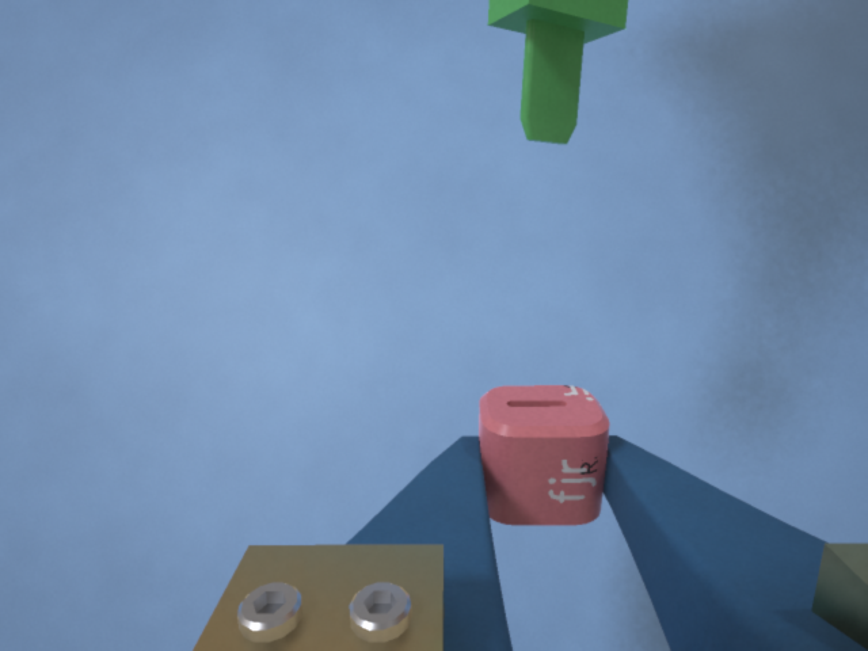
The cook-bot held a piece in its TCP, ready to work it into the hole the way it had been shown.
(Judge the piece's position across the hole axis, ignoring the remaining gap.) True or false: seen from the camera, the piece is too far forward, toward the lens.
False
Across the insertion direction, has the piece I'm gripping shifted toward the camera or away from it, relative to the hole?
It has shifted away from the camera.
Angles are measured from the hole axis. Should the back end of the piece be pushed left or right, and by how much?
Left, 2°
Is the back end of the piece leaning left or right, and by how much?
Right, 2°
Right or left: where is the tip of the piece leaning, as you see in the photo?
left
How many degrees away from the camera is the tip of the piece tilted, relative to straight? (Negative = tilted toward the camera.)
-9°
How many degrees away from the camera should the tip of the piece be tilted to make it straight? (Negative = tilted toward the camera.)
9°
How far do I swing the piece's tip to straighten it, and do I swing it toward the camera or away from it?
9°, away from the camera
